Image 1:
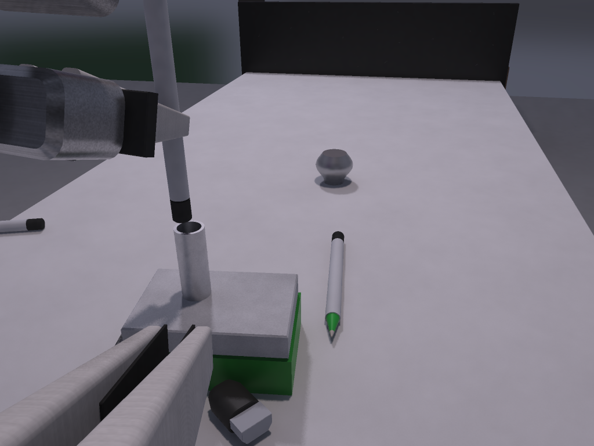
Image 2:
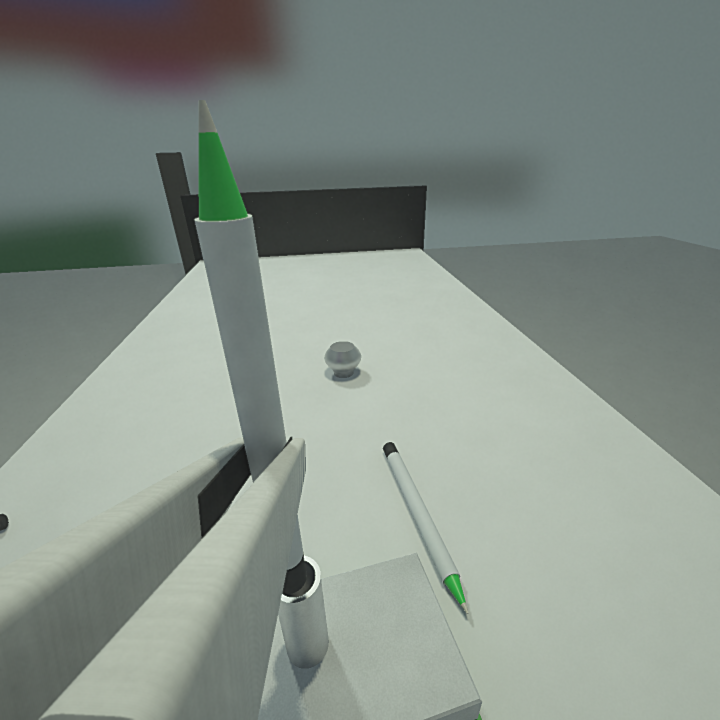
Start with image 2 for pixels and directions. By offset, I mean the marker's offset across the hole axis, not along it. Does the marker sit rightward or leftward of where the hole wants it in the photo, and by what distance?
Leftward, 1.9 mm
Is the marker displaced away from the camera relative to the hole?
No
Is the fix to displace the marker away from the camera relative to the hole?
Yes
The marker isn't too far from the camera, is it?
No, it isn't.
